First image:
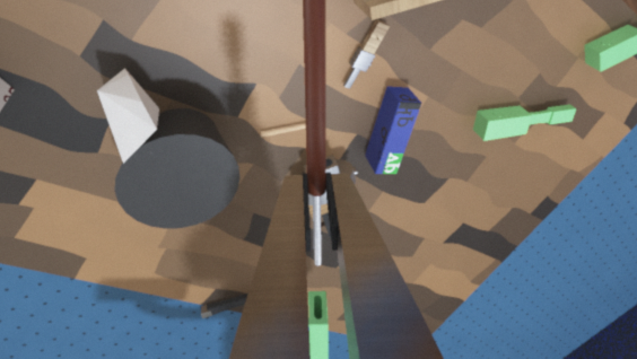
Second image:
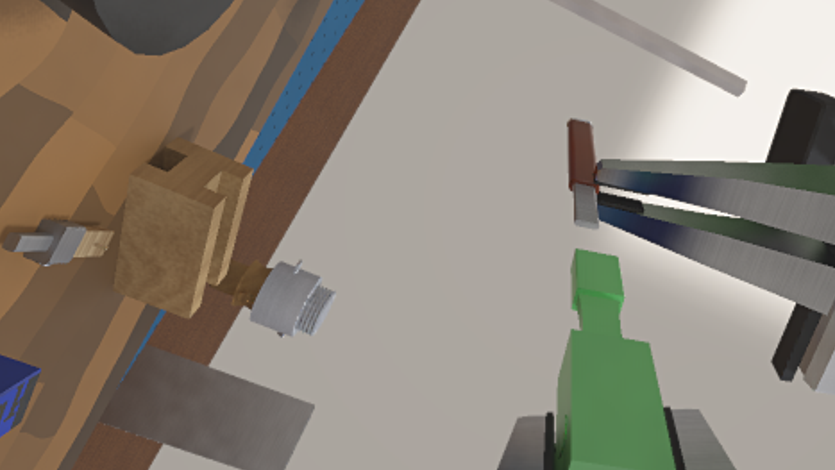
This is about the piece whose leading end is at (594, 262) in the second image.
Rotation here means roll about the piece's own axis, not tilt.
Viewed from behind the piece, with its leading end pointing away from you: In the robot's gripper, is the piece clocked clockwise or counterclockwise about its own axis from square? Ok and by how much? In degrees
15° clockwise

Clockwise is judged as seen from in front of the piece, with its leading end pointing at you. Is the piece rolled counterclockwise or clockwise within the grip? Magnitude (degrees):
15° counterclockwise
